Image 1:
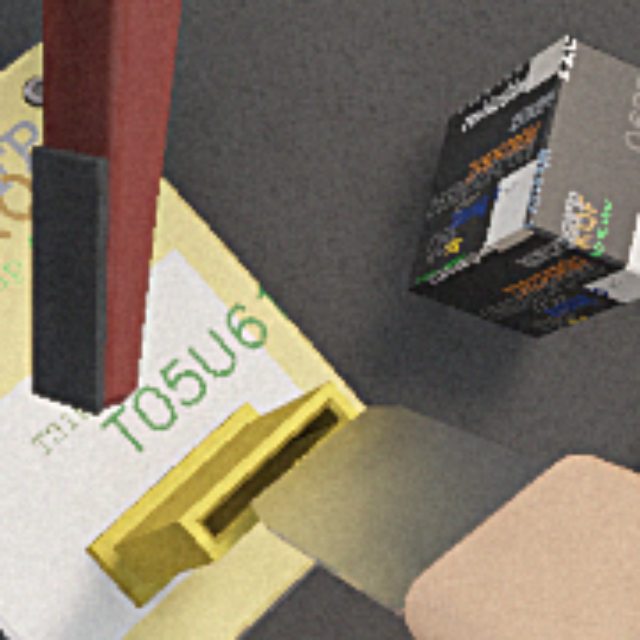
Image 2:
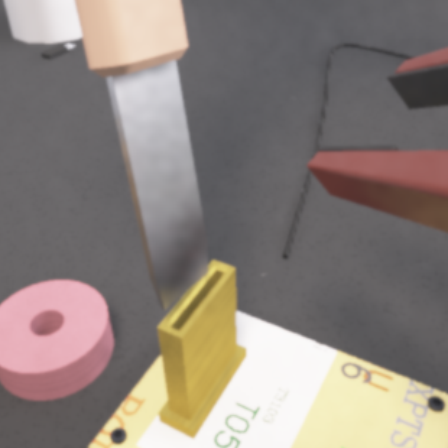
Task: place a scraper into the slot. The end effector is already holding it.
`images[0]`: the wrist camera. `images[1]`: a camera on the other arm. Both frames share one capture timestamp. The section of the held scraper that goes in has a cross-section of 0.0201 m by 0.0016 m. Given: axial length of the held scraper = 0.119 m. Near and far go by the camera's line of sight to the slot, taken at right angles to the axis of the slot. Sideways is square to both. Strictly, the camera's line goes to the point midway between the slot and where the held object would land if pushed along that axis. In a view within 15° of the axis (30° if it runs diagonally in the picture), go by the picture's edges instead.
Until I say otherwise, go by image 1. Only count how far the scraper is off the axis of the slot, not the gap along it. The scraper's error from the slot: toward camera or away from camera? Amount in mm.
Away from camera, 3 mm.

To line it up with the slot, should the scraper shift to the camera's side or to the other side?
the camera's side

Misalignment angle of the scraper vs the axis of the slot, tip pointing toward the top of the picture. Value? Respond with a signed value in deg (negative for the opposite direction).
17

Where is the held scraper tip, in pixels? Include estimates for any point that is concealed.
(310, 456)

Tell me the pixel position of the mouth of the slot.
(274, 469)

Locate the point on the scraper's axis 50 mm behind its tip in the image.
(508, 557)

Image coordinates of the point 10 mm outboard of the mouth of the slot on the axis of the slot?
(304, 457)

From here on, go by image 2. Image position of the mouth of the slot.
(198, 296)

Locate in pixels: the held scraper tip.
(186, 290)

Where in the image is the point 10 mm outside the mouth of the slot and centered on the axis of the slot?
(196, 264)

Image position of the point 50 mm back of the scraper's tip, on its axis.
(143, 68)

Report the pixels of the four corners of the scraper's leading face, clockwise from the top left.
(162, 309), (205, 272), (208, 272), (165, 309)

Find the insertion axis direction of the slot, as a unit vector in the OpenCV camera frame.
[0.05, 0.80, 0.59]

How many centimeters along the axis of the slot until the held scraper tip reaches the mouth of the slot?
0.4 cm

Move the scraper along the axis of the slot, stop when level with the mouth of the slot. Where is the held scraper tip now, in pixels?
(187, 302)

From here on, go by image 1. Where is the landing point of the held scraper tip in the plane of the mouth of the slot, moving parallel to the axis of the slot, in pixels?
(299, 461)

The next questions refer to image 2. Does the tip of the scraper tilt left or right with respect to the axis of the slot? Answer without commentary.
right

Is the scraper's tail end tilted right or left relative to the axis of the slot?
left
